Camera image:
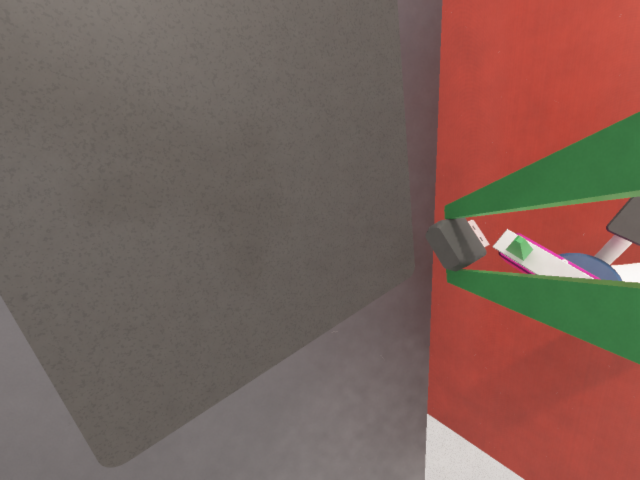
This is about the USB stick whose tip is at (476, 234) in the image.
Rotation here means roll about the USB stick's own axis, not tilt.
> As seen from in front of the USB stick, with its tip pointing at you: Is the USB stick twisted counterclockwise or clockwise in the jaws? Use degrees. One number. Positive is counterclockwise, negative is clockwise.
-27

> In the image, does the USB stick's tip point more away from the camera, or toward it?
away
